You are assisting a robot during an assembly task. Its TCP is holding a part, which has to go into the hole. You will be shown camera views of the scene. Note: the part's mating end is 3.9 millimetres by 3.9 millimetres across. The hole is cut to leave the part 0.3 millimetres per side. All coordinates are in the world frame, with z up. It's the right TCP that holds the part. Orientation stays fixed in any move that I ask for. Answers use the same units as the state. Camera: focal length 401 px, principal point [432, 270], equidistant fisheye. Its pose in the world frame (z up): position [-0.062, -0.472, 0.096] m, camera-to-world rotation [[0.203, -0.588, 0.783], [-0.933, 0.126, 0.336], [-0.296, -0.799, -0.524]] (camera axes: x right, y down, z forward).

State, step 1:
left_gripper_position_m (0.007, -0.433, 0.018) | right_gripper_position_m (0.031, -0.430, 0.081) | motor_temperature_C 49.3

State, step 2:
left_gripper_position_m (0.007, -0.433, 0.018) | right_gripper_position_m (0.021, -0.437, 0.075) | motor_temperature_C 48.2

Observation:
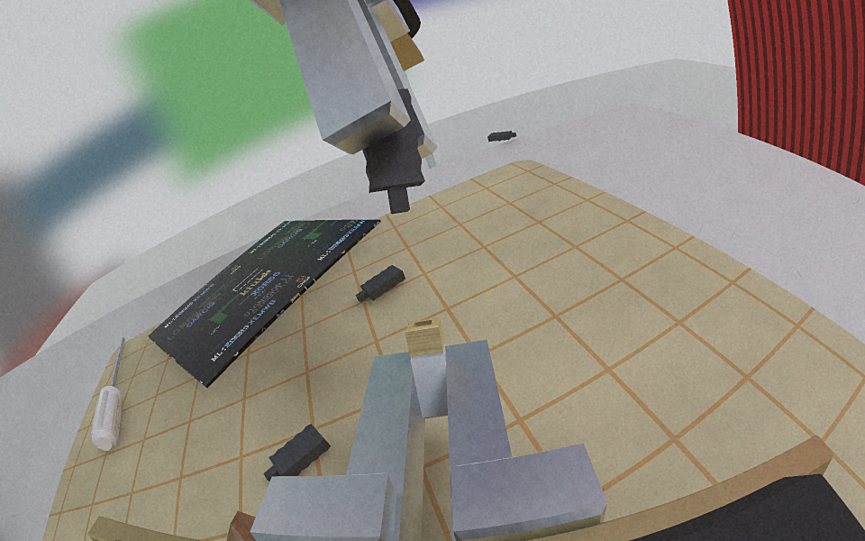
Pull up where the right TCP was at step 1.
(0.031, -0.430, 0.081)
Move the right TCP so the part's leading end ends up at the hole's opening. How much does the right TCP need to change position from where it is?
(-0.008, 0.002, -0.027)
